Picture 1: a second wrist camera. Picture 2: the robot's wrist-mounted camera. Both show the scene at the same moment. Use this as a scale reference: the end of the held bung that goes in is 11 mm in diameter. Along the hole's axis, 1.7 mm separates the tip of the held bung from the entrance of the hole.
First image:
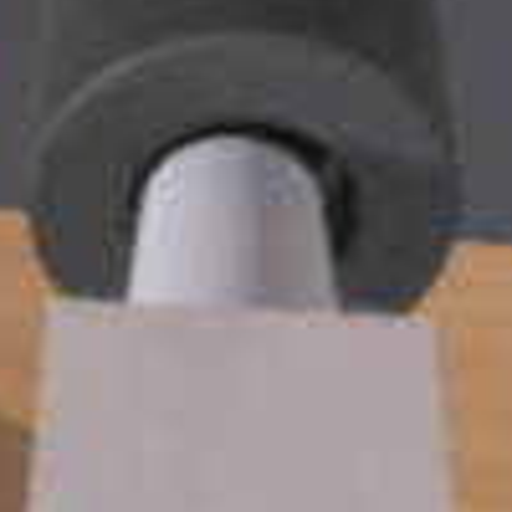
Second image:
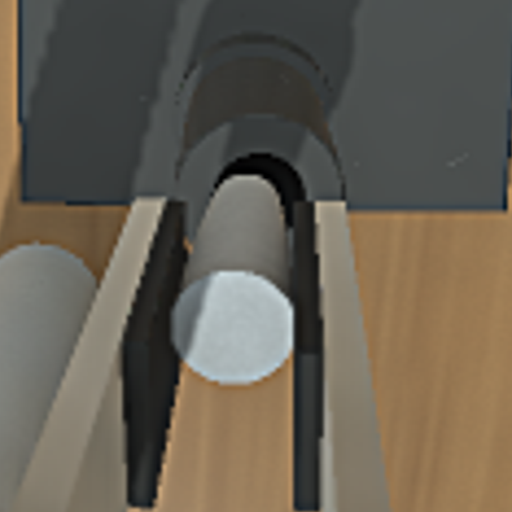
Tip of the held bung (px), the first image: (232, 211)
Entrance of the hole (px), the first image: (243, 214)
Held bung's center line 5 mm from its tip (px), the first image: (232, 282)
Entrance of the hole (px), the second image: (259, 197)
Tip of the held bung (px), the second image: (246, 207)
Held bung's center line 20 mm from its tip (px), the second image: (239, 265)
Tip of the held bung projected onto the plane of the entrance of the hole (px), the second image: (246, 202)
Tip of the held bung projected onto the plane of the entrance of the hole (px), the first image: (232, 186)

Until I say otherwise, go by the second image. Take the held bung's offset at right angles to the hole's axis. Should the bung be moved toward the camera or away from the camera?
toward the camera

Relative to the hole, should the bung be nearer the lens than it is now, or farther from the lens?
Nearer

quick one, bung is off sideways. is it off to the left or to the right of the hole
to the left

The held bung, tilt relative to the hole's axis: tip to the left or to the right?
Right

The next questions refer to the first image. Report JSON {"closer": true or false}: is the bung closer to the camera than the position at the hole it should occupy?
{"closer": true}

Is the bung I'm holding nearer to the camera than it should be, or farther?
It's nearer than it should be.
